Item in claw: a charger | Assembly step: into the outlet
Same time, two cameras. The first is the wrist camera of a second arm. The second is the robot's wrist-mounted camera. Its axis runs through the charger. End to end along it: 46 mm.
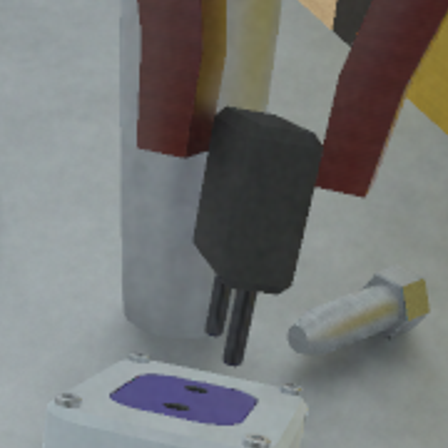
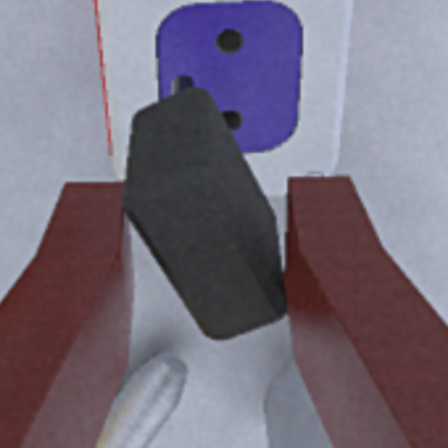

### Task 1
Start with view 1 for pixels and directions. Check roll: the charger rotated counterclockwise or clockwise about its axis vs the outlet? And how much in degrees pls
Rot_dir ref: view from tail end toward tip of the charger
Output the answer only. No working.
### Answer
24.8 degrees counterclockwise

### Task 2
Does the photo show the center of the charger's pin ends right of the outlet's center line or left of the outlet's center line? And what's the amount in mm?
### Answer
5.8 mm right

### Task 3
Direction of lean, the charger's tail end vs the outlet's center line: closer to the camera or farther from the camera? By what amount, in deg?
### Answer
6.4 degrees closer

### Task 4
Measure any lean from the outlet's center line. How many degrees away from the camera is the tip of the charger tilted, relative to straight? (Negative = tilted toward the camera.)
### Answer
6.4°

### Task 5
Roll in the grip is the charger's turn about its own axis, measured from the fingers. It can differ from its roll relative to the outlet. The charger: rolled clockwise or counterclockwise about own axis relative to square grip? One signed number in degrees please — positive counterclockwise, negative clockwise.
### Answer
24.8

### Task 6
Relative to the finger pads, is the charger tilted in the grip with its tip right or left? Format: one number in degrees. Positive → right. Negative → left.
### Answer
0.0

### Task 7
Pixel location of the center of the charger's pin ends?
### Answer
(222, 348)

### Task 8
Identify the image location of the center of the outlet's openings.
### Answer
(186, 397)

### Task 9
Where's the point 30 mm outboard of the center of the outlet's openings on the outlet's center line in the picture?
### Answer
(209, 258)

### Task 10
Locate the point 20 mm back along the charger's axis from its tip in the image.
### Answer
(240, 255)

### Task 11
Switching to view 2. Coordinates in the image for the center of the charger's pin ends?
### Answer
(205, 123)

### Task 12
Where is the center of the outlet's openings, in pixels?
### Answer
(229, 82)

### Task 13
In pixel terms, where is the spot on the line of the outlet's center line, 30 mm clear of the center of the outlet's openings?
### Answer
(241, 172)

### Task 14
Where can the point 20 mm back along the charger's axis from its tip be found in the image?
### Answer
(206, 177)

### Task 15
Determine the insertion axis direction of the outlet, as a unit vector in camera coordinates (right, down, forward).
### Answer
[-0.04, -0.64, 0.77]

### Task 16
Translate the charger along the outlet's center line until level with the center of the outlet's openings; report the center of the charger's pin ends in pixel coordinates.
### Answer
(201, 90)

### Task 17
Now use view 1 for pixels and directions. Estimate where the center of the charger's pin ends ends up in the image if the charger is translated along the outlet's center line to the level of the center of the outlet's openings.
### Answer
(212, 401)

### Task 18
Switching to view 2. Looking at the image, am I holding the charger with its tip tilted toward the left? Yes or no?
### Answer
No

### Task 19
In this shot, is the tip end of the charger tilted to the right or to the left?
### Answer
It's tilted to the right.

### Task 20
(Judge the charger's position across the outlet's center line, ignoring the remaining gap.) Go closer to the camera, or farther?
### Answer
Closer.
